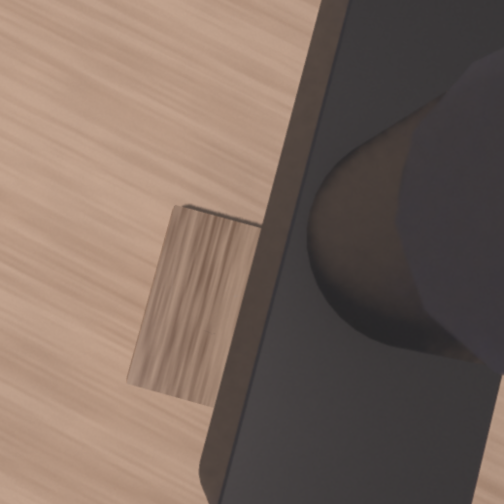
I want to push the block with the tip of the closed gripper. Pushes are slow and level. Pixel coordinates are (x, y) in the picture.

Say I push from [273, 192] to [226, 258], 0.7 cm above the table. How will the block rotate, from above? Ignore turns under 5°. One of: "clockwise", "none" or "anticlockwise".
none
